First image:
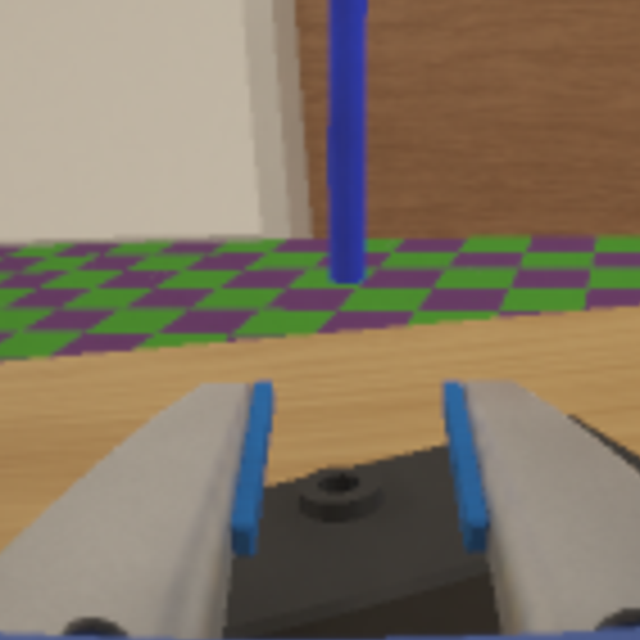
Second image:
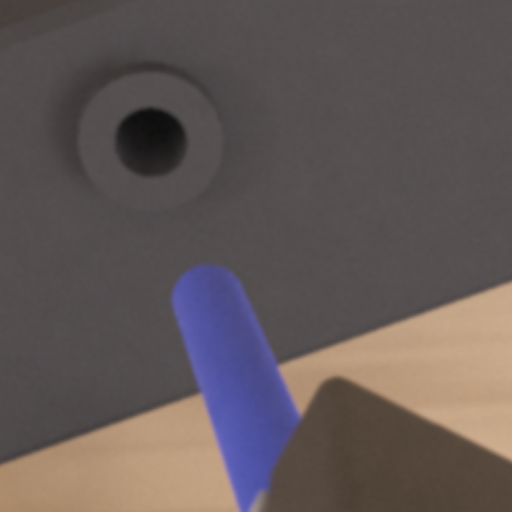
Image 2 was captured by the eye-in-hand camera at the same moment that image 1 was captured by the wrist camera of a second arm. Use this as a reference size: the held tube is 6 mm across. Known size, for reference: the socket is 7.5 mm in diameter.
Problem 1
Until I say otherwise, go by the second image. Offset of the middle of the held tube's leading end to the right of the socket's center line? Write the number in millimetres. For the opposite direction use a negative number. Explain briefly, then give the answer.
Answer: Tip at x=208, y=298, socket at x=151, y=142
Gap along the axis ≈ 37.1 mm
Pushed straight in, it lands at x=193, y=157
Its miss has a component of 41.5 px right
Scale that way ≈ 9.76 px/mm
Offset = 41.5 / 9.76 = 4.3 mm
So: 4.3
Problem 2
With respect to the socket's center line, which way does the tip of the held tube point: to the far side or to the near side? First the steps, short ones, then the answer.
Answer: Tip at x=208, y=298
30 mm back along its center line: x=253, y=417
If it were straight, that would be at x=224, y=465
The difference has a component of 44.0 px to the near side
At about 12.49 px/mm, that's 44.0 / 12.49 = 3.5 mm
Its rear end leans asin(3.5 / 30) = 7° that way, so its tip points to the far side
So: far side
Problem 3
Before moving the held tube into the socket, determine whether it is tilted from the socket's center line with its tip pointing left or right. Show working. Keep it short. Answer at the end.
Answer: Tip at x=208, y=298
30 mm back along its center line: x=253, y=417
If it were straight, that would be at x=224, y=465
The difference has a component of 32.0 px right
At about 14.15 px/mm, that's 32.0 / 14.15 = 2.3 mm
Its rear end leans asin(2.3 / 30) = 4° that way, so its tip points left
So: left
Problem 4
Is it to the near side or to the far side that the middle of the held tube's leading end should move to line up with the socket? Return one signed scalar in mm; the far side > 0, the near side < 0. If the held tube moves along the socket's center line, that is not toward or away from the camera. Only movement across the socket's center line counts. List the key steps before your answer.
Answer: The second image: tip at x=208, y=298, socket at x=151, y=142
The first image: tip at x=347, y=280, socket at x=339, y=483
Let g be the gap along the axis, d the offset away from the second image's camera, and s the offset to the right in the second image
s ≈ 4.3 mm
In the second image it looks 13.3 mm out along the axis: 0.32 g + 0.95 d - 0.03 s = 13.3
In the first image it looks 32.5 mm out along the axis: 0.9 g - 0.44 d = 32.5
Solving: g = 36.9 mm, d = 1.7 mm
So: -1.7
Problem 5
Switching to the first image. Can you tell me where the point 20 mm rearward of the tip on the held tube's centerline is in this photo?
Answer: x=346, y=157
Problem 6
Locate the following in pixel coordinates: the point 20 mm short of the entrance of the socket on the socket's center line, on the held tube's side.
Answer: x=329, y=377
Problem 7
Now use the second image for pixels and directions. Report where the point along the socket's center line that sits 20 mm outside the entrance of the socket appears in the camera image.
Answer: x=153, y=211
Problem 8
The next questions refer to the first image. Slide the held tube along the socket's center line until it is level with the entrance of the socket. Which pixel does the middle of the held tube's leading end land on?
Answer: x=364, y=485
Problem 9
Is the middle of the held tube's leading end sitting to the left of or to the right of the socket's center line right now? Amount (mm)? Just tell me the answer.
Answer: 4.3 mm right
